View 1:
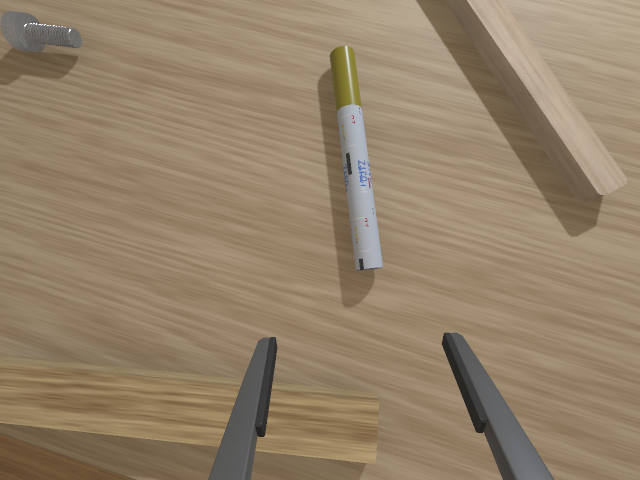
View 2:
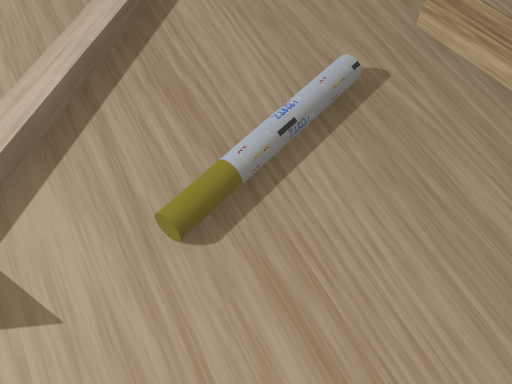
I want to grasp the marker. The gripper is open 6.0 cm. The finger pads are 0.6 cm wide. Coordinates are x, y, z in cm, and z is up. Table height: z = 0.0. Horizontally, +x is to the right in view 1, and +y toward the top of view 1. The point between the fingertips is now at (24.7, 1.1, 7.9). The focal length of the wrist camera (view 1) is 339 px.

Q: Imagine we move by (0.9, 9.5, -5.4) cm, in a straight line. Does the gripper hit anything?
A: No.
